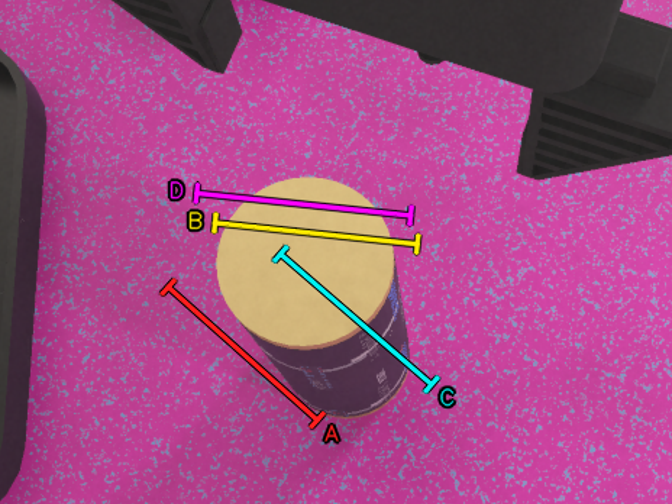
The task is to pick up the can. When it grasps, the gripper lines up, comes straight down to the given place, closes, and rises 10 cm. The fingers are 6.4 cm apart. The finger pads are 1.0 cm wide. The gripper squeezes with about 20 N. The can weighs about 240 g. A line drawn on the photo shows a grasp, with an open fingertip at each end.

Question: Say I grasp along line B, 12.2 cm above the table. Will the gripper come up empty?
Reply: No
